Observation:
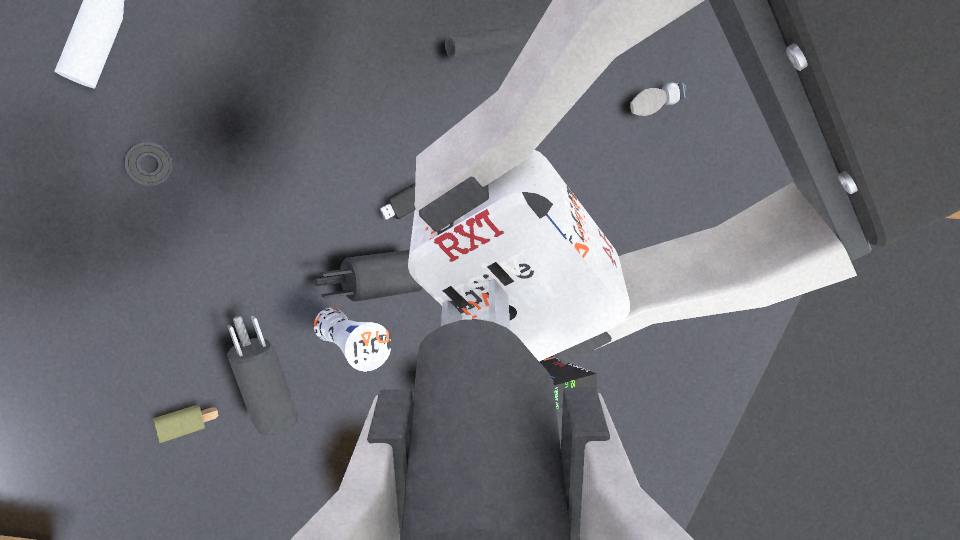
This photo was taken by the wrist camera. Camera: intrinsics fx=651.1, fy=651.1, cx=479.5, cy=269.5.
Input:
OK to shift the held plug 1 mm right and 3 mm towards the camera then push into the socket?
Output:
No. Roll the held plug 4 deg counterclockwise, as seen from its tail end. Then make that move, and slide it straight in.
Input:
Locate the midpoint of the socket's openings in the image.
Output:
[490, 298]
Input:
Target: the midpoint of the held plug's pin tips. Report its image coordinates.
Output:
[486, 310]
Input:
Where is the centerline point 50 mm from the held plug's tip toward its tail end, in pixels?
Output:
[489, 507]
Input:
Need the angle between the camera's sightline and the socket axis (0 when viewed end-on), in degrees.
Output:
44 deg
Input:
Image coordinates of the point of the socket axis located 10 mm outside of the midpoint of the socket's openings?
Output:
[491, 330]
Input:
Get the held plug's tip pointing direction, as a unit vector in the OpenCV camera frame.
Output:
[0.00, -0.67, 0.75]
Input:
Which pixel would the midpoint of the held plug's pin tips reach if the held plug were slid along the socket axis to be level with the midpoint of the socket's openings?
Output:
[486, 308]
